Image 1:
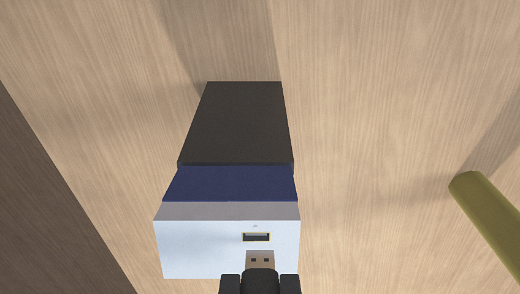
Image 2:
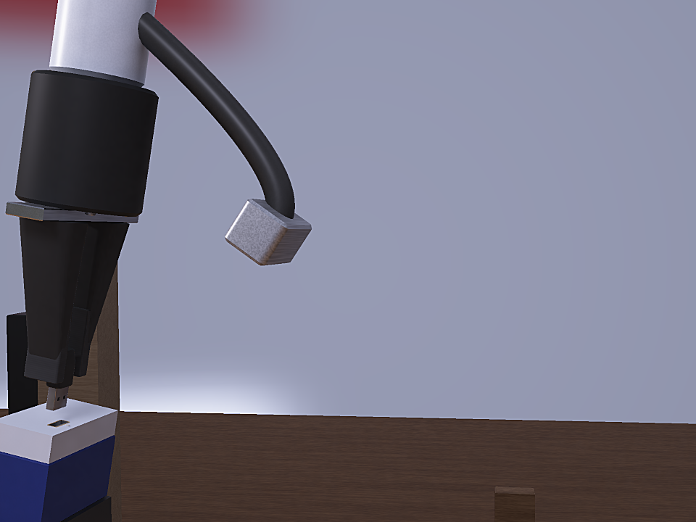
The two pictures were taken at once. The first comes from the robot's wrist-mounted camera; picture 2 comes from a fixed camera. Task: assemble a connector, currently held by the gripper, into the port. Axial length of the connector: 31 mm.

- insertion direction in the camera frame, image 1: [0.00, -0.42, 0.91]
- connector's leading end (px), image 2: [56, 407]
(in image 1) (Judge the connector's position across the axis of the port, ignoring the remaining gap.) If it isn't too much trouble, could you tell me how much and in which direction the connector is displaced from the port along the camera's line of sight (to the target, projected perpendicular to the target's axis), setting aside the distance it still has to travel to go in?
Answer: 1.7 mm away from the camera
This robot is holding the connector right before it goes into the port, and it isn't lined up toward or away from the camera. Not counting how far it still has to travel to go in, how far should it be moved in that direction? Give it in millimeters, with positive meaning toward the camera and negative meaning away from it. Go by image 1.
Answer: +1.7 mm
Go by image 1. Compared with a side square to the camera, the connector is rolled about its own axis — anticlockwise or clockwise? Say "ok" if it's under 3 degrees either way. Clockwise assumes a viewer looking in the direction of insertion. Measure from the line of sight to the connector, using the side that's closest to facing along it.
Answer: ok
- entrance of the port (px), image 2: [58, 423]
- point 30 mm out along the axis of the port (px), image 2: [66, 367]
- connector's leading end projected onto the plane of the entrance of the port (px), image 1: [259, 239]
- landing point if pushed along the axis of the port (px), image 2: [53, 423]
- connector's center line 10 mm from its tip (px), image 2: [58, 389]
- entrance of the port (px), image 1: [256, 237]
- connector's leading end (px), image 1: [259, 253]
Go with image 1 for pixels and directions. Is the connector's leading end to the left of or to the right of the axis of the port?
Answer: right
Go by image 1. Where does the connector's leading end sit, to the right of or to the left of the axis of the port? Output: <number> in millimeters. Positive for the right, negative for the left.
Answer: 1.8
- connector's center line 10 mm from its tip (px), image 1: [259, 272]
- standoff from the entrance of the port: 8.3 mm
